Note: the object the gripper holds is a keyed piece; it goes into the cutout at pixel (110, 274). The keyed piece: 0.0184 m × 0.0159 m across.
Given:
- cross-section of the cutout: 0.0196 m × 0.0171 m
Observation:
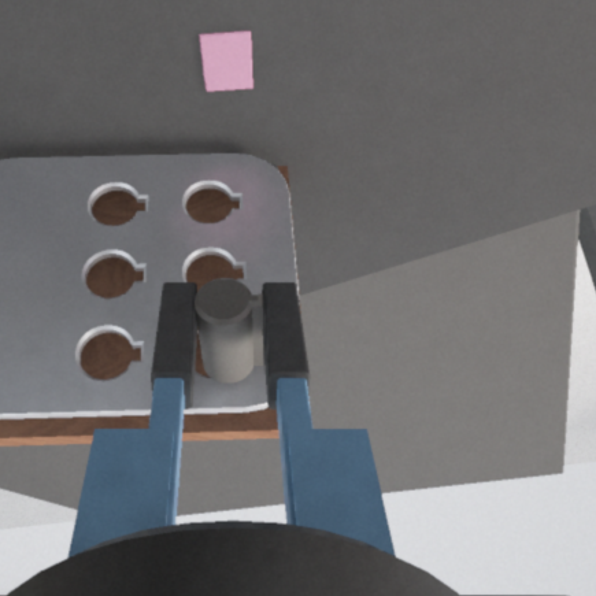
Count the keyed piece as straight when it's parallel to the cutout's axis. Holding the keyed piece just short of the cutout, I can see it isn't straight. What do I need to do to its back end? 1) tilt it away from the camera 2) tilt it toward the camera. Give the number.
2
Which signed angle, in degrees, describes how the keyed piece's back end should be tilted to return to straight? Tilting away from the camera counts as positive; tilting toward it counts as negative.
-9°
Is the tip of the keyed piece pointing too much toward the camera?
Yes
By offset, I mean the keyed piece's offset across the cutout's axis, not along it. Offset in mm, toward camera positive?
39 mm
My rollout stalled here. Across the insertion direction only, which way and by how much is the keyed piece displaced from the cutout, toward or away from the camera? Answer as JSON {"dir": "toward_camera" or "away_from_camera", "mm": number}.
{"dir": "toward_camera", "mm": 39}
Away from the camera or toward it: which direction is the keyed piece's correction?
Away from the camera.
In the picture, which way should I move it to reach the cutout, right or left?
left
